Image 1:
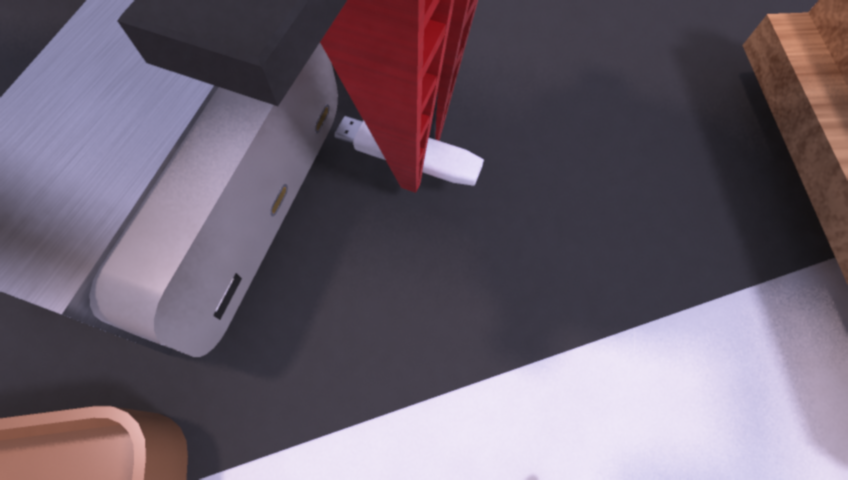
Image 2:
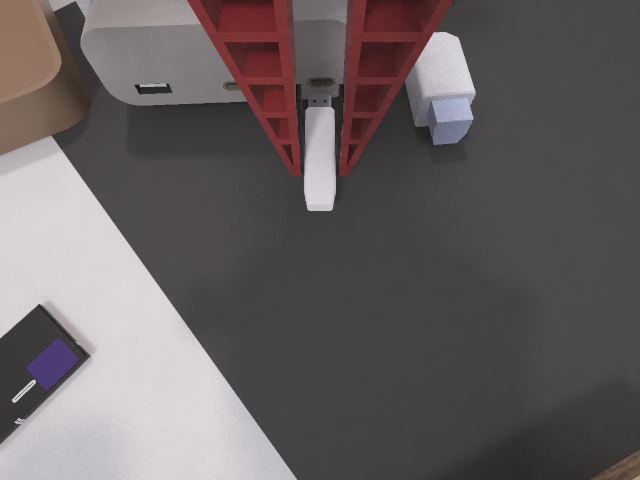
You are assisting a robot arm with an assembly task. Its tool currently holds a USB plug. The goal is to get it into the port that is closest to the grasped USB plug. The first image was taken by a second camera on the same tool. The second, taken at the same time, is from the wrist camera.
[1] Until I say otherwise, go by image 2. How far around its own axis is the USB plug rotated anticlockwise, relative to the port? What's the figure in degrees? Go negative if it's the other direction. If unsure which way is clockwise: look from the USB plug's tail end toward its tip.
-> -1
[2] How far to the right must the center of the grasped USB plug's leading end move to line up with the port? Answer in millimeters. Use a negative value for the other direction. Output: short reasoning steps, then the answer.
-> Tip at (319, 96), port at (320, 82)
Gap along the axis ≈ 6.1 mm
Pushed straight in, it lands at (319, 83)
Its miss has a component of 1.6 px to the left
Scale that way ≈ 2.72 px/mm
Offset = 1.6 / 2.72 = 0.6 mm
Final answer: +0.6
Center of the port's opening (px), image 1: (322, 118)
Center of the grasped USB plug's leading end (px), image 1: (339, 126)
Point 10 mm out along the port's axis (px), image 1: (351, 127)
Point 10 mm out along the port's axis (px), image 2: (322, 103)
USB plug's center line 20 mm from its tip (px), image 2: (319, 141)
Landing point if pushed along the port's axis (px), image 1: (321, 121)
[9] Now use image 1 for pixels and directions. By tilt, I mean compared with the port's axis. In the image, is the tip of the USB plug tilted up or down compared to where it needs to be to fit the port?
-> up
